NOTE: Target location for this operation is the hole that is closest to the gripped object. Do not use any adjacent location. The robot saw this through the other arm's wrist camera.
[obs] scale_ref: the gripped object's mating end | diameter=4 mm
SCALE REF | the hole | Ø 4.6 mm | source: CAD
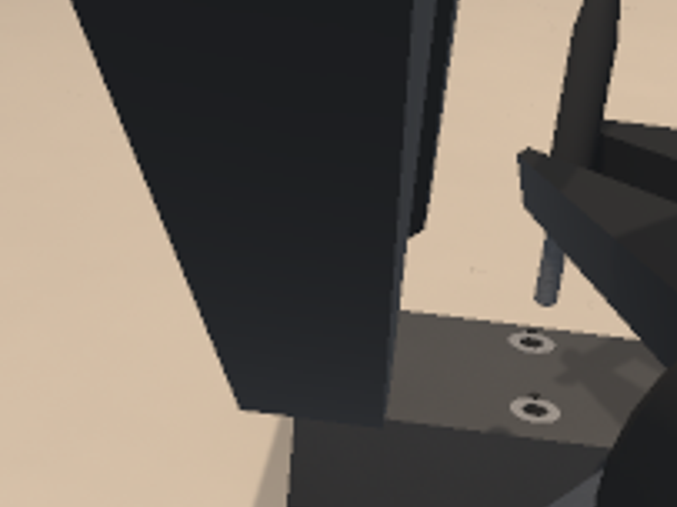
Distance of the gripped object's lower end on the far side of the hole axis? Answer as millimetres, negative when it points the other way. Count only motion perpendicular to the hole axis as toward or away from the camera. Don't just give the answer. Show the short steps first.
Tip at (544, 303), hole at (535, 410)
Gap along the axis ≈ 19.6 mm
Pushed straight in, it lands at (526, 404)
Its miss has a component of 4.4 px away from the camera
Scale that way ≈ 2.58 px/mm
Offset = 4.4 / 2.58 = 1.7 mm
Answer: 1.7

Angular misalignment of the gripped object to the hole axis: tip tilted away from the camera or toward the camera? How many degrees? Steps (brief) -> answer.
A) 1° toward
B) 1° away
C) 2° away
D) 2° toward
If it were straight, the gripped object would be seen about 67° from end-on
It's seen about 65° from end-on
Its back end leans 67 - 65 = 2° toward the camera, so its tip points away from the camera
Answer: C

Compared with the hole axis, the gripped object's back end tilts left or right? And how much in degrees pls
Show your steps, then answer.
Tip at (544, 303)
50 mm back along its center line: (600, 7)
If it were straight, that would be at (597, 3)
The difference has a component of 3.3 px right
At about 6.65 px/mm, that's 3.3 / 6.65 = 0.5 mm
Its back end leans asin(0.5 / 50) = 1° that way, so its tip points left
Answer: right, 1°
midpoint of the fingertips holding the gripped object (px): (549, 160)
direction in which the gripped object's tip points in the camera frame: [-0.09, 0.85, 0.51]
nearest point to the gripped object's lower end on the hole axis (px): (553, 308)
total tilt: 2°
